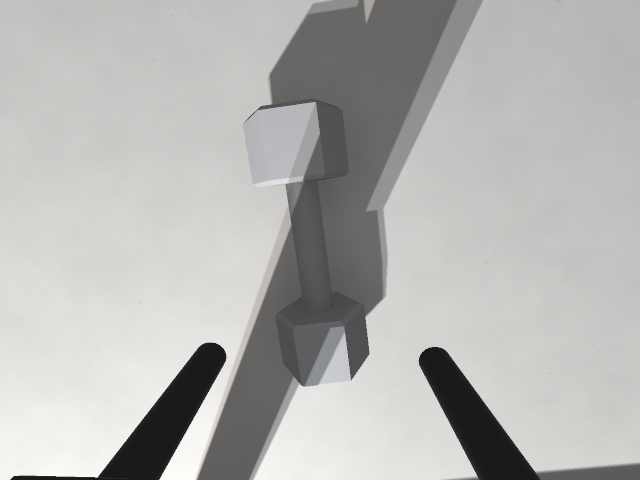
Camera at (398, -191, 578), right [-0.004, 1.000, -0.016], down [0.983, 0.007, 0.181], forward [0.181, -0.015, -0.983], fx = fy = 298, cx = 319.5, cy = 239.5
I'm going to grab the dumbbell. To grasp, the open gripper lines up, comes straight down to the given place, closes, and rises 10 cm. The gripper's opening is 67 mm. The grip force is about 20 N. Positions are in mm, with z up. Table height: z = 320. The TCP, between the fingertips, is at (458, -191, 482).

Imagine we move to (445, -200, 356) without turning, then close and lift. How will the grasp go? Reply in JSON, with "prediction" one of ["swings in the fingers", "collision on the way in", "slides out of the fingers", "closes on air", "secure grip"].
{"prediction": "slides out of the fingers"}

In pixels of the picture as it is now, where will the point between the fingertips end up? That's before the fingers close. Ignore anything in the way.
(312, 247)

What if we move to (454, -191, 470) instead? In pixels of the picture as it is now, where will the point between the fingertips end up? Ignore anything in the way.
(322, 330)

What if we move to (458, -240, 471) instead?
(198, 339)

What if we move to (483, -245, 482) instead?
(178, 416)

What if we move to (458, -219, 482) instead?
(242, 354)

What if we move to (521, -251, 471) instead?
(182, 474)

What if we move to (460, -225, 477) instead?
(232, 353)

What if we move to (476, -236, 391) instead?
(256, 302)
